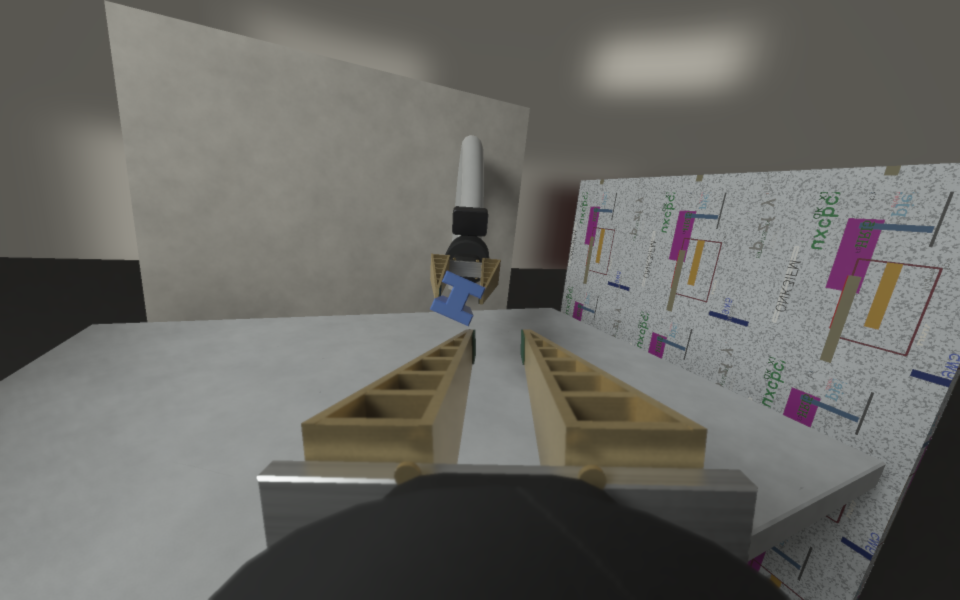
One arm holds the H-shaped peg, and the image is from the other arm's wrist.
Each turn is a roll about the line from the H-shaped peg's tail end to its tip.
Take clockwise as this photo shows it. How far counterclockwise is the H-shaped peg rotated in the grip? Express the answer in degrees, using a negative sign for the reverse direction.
-19

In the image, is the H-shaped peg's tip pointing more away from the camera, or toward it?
toward
